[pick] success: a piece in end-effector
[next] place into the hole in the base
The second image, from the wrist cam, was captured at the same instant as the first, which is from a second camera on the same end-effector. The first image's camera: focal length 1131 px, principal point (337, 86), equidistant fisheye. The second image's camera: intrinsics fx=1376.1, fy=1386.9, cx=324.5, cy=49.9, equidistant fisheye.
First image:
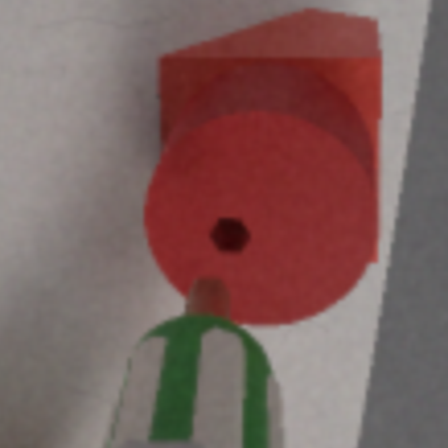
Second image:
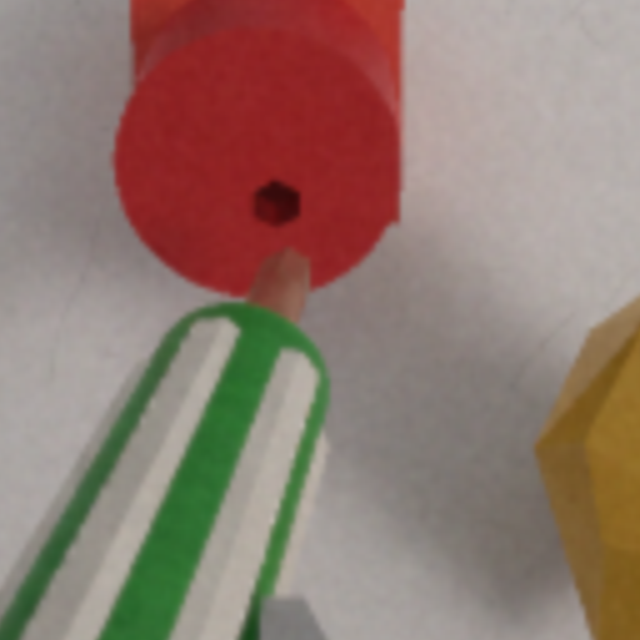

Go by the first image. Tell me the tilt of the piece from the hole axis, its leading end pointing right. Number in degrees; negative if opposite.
-3
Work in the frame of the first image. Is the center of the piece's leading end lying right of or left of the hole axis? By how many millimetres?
Left, 1.4 mm
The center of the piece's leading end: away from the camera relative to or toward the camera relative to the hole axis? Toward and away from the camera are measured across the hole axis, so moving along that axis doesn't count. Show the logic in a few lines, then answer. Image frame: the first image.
The first image: leading end at (208, 293), hole at (230, 236)
The second image: leading end at (288, 271), hole at (275, 204)
Let g be the gap along the axis, d the offset away from the first image's camera, and s the offset to the right in the first image
s ≈ -1.4 mm
In the first image it looks 10.2 mm out along the axis: 0.43 g + 0.9 d + 0.01 s = 10.2
In the second image it looks 2.6 mm across the axis (right is positive): 0.99 d + 0.13 s = 2.6
Solving: g = 17.9 mm, d = 2.8 mm
Answer: Away
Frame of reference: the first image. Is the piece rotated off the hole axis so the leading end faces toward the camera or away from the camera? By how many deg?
Away, 8°
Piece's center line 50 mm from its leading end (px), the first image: (195, 430)
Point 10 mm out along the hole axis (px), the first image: (224, 260)
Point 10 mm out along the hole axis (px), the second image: (273, 232)
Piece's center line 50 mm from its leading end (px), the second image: (212, 450)
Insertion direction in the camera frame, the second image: [0.01, -0.29, 0.96]
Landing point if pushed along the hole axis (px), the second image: (292, 216)
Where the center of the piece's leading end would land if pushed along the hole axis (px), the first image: (219, 247)
